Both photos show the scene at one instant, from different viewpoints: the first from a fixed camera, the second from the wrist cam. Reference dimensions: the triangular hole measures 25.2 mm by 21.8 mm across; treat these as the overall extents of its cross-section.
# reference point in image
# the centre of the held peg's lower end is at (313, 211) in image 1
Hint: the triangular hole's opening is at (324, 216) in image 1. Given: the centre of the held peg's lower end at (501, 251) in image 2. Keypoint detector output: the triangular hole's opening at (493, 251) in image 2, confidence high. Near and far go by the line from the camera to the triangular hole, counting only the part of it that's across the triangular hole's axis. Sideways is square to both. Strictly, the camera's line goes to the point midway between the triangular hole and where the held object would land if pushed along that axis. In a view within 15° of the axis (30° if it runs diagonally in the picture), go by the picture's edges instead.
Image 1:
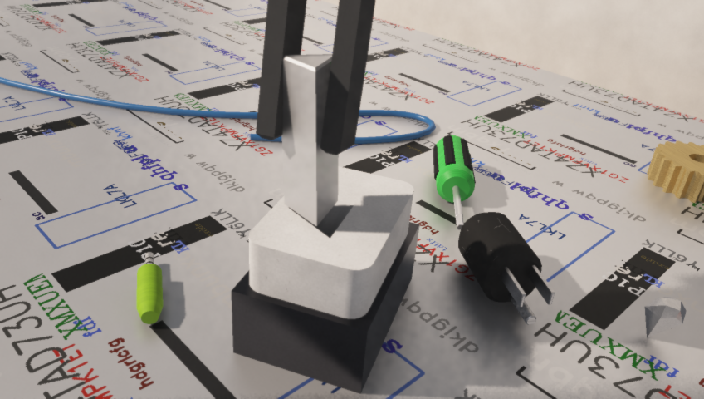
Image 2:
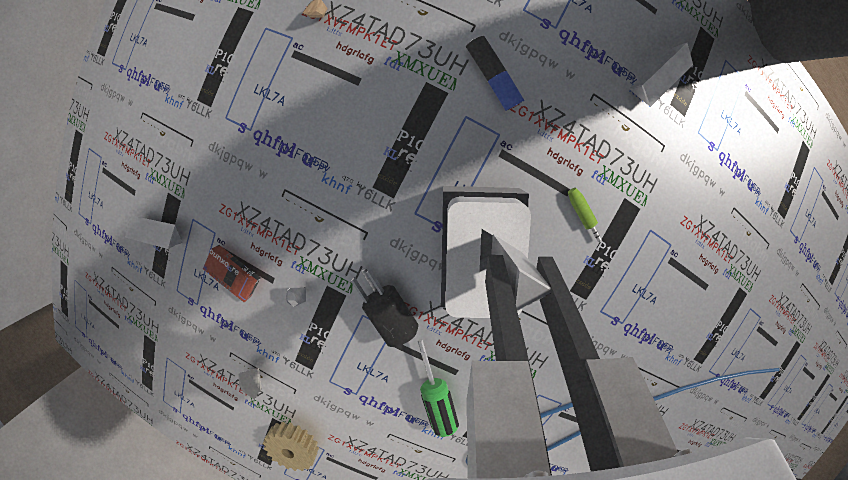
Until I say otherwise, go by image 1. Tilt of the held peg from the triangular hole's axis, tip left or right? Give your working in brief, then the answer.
Tip at (313, 211)
50 mm back along its center line: (311, 81)
If it were straight, that would be at (319, 82)
The difference has a component of 7.6 px left
At about 3.02 px/mm, that's 7.6 / 3.02 = 2.5 mm
Its tail end leans asin(2.5 / 50) = 3° that way, so its tip points right
So: Right

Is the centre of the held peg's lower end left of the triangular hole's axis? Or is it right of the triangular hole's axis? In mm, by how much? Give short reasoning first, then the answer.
Tip at (313, 211), triangular hole at (324, 216)
Gap along the axis ≈ 0.7 mm
Pushed straight in, it lands at (313, 213)
Its miss has a component of 11.2 px left
Scale that way ≈ 2.69 px/mm
Offset = 11.2 / 2.69 = 4.2 mm
So: 4.2 mm left

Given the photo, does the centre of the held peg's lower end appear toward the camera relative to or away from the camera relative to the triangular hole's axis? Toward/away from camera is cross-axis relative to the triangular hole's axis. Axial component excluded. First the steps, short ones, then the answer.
Image 1: tip at (313, 211), triangular hole at (324, 216)
Image 2: tip at (501, 251), triangular hole at (493, 251)
Let g be the gap along the axis, d the offset away from image 1's camera, and s the offset to the right in image 1
s ≈ -4.2 mm
In image 1 it looks 1.5 mm out along the axis: 0.85 g + 0.53 d + 0.01 s = 1.5
In image 2 it looks 2.3 mm out along the axis: 0.3 g + 0.95 d - 0.09 s = 2.3
Solving: g = 0.7 mm, d = 1.8 mm
So: Away

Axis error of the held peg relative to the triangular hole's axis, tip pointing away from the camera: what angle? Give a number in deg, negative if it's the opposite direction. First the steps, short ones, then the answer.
Tip at (313, 211)
50 mm back along its center line: (311, 81)
If it were straight, that would be at (319, 82)
The difference has a component of 1.0 px away from the camera
At about 1.01 px/mm, that's 1.0 / 1.01 = 1.0 mm
Its tail end leans asin(1.0 / 50) = 1° that way, so its tip points toward the camera
So: -1

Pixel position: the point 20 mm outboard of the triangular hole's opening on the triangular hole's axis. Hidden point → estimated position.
(326, 168)

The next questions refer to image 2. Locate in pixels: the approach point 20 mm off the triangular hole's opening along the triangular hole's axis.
(498, 262)

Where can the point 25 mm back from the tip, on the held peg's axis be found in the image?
(511, 266)

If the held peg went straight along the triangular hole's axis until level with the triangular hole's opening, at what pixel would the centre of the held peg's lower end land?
(501, 251)

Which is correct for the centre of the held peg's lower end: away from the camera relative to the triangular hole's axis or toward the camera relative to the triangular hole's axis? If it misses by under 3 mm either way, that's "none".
none

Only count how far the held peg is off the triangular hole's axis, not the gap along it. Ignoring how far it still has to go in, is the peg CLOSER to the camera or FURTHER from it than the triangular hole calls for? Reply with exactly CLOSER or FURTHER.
FURTHER

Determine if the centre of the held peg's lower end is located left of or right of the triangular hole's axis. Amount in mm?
3.9 mm right

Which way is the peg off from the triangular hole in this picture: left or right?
right

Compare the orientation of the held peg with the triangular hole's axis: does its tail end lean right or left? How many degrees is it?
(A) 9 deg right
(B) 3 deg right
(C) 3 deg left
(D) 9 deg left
B

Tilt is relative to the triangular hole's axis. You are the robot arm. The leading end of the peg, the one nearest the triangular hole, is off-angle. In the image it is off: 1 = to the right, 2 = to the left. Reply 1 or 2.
2
